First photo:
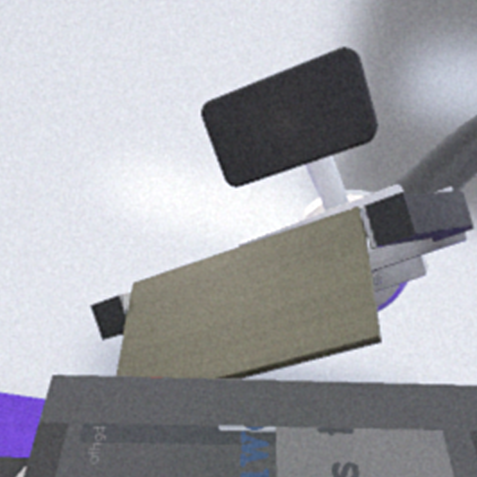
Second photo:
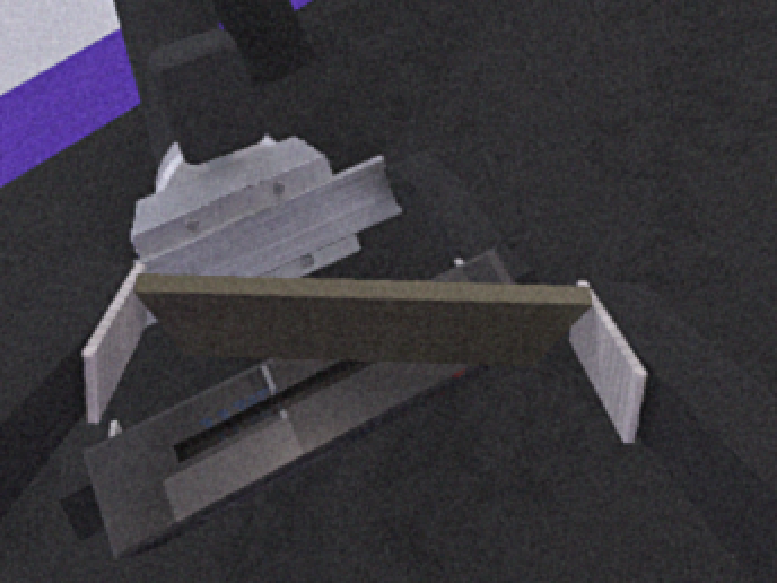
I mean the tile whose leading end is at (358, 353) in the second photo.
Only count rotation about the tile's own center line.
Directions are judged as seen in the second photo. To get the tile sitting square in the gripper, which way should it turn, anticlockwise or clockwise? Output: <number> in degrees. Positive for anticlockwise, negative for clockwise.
+0.1
